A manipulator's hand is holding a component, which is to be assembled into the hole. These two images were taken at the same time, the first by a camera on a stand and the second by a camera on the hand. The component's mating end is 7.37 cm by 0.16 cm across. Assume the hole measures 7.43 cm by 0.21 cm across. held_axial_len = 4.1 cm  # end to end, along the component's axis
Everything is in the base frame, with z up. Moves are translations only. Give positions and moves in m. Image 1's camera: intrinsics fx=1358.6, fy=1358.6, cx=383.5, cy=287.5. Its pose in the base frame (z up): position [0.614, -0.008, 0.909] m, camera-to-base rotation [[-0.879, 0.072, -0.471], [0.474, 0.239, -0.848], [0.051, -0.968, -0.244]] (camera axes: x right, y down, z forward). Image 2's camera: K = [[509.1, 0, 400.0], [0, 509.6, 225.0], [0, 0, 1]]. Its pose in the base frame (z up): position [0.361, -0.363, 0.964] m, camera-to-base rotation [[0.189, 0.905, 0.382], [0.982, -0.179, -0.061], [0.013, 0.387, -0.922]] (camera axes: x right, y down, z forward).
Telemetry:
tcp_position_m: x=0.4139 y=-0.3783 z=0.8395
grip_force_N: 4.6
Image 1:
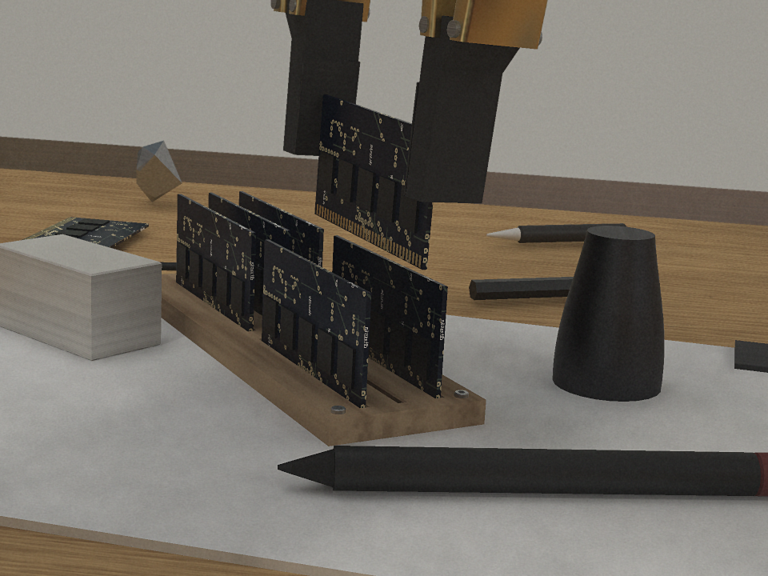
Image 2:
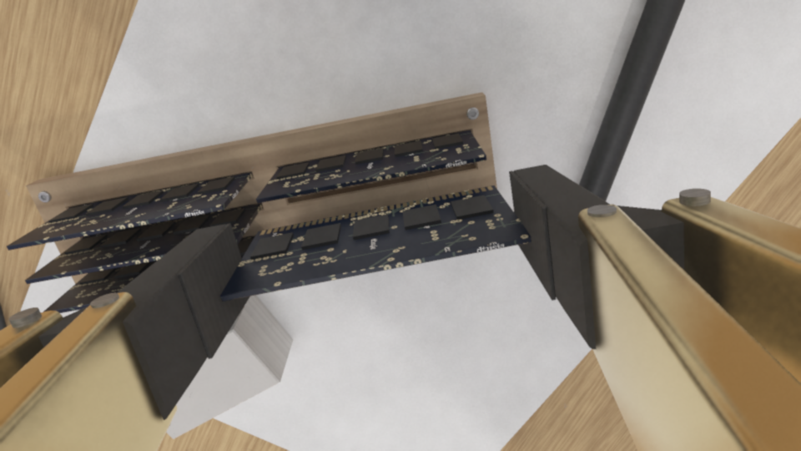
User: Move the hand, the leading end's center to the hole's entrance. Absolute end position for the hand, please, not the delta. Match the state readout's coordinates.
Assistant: x=0.4189 y=-0.3787 z=0.7980
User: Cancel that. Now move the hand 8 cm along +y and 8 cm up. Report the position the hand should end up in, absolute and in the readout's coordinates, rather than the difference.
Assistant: x=0.4139 y=-0.2983 z=0.9195
